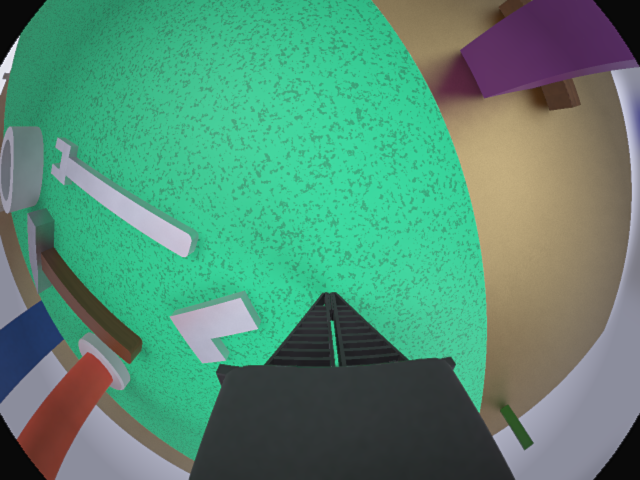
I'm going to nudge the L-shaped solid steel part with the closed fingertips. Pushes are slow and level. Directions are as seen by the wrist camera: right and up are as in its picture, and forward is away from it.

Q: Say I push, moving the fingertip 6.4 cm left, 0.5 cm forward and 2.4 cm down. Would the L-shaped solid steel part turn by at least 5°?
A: No

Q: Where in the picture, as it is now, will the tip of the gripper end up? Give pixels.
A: (241, 324)
